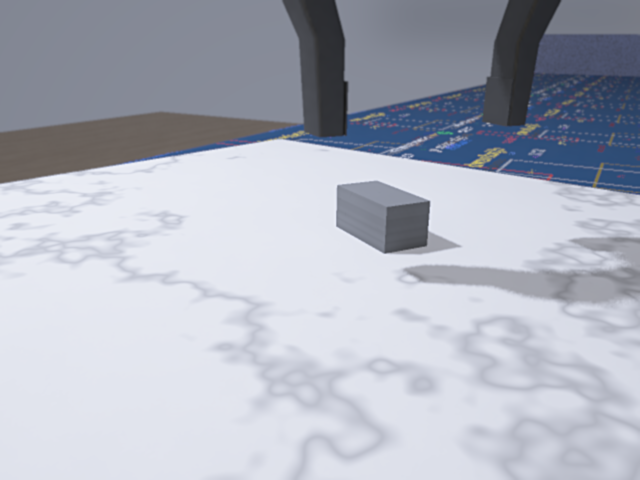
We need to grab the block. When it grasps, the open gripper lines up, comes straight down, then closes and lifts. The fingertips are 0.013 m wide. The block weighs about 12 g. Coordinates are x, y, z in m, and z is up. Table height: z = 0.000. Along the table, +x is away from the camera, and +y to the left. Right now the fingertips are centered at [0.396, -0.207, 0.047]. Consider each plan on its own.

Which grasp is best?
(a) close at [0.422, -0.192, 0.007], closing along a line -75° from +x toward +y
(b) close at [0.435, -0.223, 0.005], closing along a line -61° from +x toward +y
(a)

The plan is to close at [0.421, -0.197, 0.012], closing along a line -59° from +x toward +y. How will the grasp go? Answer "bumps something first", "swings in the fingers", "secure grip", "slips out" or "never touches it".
secure grip

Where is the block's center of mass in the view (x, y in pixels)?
[380, 214]
